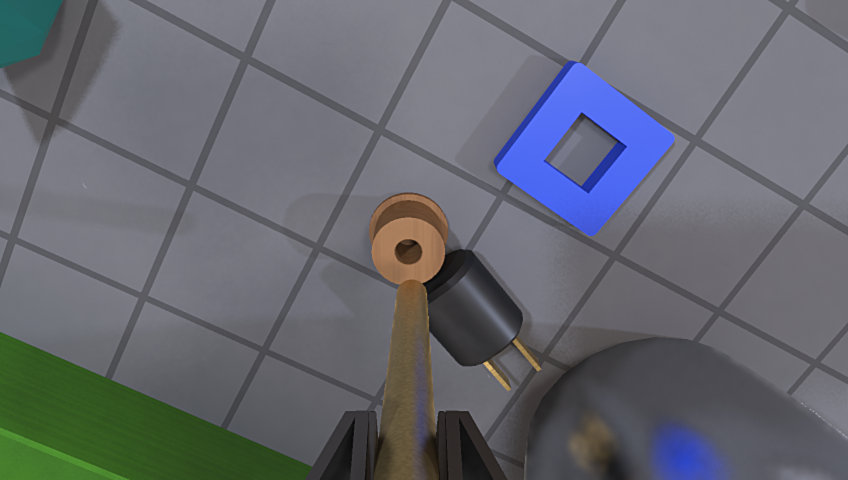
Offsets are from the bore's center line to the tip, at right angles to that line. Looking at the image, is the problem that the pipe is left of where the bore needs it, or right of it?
It's right of it.

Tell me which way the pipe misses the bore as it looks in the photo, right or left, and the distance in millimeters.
Right, 1.1 millimeters

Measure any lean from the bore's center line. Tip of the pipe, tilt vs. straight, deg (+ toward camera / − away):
-11°

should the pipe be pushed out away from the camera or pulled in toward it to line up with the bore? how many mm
pulled in toward the camera, 0.8 mm

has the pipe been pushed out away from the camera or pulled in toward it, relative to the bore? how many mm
pushed out away from the camera, 0.8 mm
